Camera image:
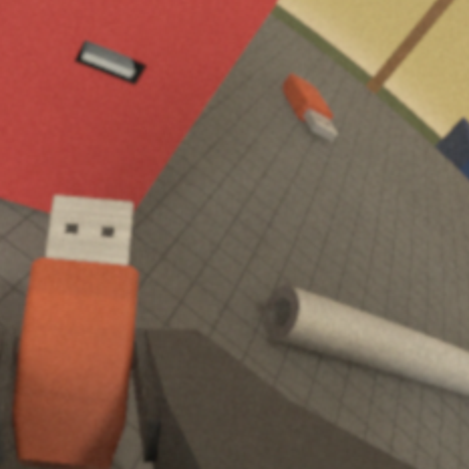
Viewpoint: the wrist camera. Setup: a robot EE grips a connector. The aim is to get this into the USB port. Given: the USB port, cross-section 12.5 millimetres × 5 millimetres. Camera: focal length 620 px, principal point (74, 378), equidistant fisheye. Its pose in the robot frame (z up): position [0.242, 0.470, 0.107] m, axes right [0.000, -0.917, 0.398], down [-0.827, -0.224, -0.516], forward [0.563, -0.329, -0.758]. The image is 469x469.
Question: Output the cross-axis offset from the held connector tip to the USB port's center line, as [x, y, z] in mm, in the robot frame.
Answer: [0.0, 0.6, 10.3]

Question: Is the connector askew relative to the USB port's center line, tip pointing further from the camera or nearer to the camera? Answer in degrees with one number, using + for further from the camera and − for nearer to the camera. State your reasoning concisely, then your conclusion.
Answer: If it were straight, the connector would be seen about 40° from end-on
It's seen about 58° from end-on
Its back end leans 58 - 40 = 18° further from the camera, so its tip points nearer to the camera
Answer: -18

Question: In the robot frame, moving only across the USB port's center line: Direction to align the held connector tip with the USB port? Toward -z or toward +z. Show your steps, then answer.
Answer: Move to the right ≈ 4.4 mm, along [0.00, -0.88, 0.47]
Move further from the camera ≈ -9.4 mm, along [0.00, -0.47, -0.88]
z: 4.4 × 0.47 + -9.4 × -0.88 = 10.3 mm
Answer: +z

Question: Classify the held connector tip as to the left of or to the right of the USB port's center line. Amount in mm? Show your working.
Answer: Tip at (93, 205), USB port at (110, 62)
Gap along the axis ≈ 29.7 mm
Pushed straight in, it lands at (89, 107)
Its miss has a component of 23.9 px to the left
Scale that way ≈ 5.44 px/mm
Offset = 23.9 / 5.44 = 4.4 mm
Answer: left, 4.4 mm

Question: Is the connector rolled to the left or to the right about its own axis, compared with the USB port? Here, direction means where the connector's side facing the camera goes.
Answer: left

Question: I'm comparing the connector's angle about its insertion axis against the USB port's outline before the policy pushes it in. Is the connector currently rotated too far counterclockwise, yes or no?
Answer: Yes.

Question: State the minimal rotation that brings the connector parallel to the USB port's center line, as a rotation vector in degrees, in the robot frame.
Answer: [0, 19, -2]

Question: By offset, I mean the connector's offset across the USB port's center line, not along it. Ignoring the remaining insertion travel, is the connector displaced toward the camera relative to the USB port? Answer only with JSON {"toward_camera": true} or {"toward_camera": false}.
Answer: {"toward_camera": false}

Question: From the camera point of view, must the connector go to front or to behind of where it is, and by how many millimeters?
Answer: To front, 9.4 mm

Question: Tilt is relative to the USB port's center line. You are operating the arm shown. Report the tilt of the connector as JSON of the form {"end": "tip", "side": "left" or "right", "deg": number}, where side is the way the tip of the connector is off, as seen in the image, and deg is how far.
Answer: {"end": "tip", "side": "right", "deg": 8}

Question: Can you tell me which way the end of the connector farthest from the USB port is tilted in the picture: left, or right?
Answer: Left

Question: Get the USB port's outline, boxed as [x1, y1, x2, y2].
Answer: [73, 39, 148, 86]

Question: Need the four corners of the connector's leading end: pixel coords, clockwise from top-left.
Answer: (53, 194), (133, 201), (131, 216), (55, 209)

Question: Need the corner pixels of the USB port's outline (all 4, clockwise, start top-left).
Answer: (84, 39), (148, 64), (135, 86), (73, 61)

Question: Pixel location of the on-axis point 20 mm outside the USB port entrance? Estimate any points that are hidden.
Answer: (116, 119)

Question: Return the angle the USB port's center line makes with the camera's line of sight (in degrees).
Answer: 27°

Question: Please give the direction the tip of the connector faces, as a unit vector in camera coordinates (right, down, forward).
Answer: [0.11, -0.96, 0.27]

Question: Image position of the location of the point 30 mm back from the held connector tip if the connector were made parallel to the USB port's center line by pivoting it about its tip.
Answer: (98, 364)

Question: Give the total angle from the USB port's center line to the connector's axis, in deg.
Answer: 19°
